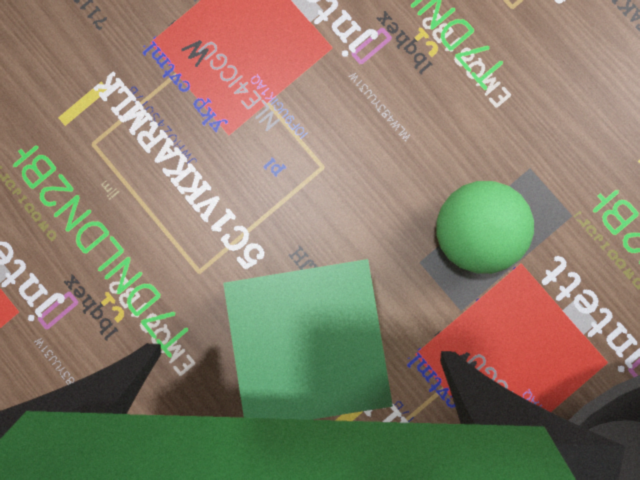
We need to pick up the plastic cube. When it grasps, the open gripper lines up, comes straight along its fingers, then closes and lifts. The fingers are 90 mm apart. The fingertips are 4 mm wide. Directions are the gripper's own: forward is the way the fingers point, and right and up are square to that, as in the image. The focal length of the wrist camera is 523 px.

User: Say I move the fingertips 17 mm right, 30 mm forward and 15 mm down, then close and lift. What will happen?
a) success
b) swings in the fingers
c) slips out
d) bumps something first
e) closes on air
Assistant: a

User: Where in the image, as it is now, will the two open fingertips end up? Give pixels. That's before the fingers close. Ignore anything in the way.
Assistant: (232, 346) and (467, 352)
